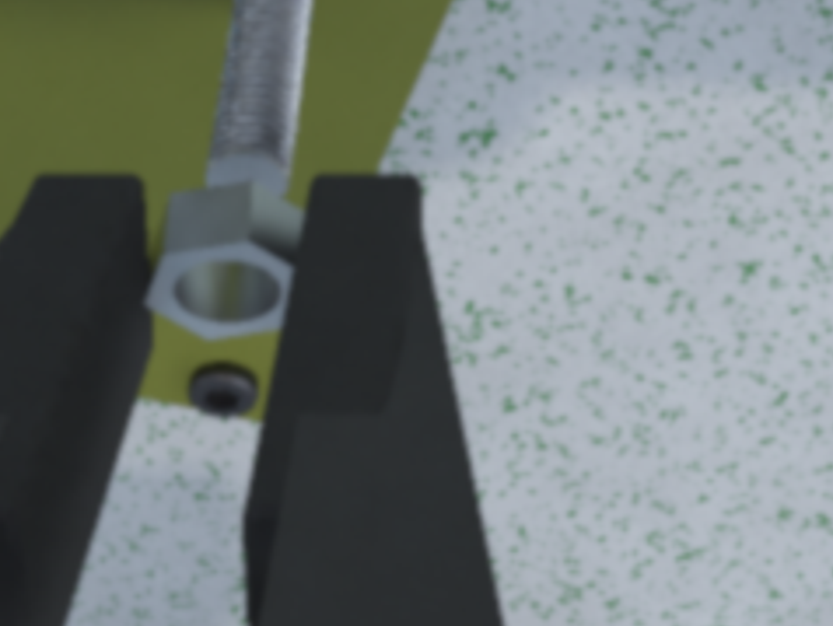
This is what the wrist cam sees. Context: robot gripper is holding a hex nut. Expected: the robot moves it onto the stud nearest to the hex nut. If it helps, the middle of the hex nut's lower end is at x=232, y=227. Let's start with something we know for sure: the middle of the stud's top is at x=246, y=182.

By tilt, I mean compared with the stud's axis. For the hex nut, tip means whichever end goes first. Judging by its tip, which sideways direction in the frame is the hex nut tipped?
Left

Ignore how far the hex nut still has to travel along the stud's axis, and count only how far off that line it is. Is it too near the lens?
Yes

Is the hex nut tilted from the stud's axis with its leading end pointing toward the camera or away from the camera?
Toward

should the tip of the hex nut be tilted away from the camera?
yes
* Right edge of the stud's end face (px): x=287, y=187
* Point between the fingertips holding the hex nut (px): x=231, y=261
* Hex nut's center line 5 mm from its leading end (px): x=227, y=290
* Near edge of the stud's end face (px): x=251, y=154
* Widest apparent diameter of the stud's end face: 83 px
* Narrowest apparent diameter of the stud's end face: 55 px
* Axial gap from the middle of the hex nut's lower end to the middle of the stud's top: 6 mm
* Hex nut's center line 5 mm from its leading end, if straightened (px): x=223, y=287
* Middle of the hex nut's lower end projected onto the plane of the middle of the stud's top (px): x=243, y=156
